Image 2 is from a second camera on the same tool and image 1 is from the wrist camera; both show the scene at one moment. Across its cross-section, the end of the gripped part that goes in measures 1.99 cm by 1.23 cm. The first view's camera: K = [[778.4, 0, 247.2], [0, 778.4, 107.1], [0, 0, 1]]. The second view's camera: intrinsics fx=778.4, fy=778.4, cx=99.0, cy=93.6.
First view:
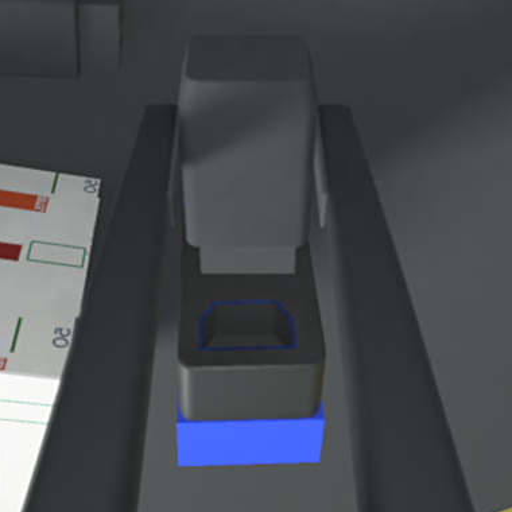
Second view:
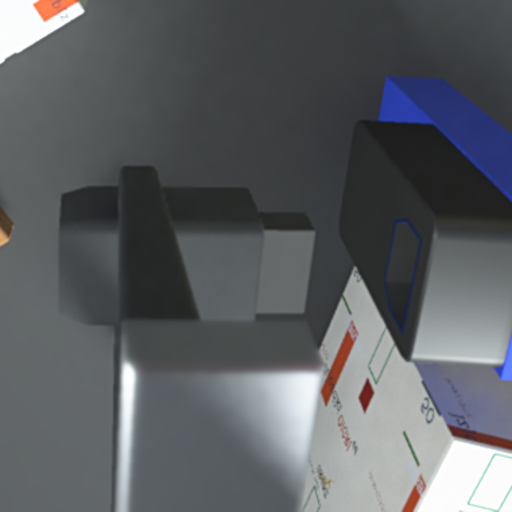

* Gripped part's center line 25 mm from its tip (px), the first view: (247, 167)
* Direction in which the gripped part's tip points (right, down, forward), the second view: [1.00, 0.01, 0.02]
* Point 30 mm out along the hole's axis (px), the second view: (255, 260)
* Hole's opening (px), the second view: (400, 269)
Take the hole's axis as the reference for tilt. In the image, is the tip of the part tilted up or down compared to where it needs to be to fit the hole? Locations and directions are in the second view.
up
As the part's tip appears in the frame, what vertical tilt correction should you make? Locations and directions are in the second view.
Tip tilted down
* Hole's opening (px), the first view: (246, 324)
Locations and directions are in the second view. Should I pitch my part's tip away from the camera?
No.
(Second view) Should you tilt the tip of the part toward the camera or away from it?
toward
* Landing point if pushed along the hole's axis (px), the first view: (245, 314)
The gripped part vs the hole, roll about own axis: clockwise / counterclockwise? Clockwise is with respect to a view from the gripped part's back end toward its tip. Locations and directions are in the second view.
Clockwise
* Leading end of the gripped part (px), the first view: (247, 253)
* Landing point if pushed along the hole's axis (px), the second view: (395, 261)
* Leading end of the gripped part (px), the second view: (302, 256)
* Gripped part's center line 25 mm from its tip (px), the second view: (184, 255)
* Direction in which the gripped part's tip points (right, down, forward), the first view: [0.00, 0.81, 0.59]
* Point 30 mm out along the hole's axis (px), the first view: (249, 226)
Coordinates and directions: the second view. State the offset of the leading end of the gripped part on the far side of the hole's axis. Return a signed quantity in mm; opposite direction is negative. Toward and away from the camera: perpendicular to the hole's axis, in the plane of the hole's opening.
+2.5
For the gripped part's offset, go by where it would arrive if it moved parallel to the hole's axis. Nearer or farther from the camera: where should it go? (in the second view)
nearer
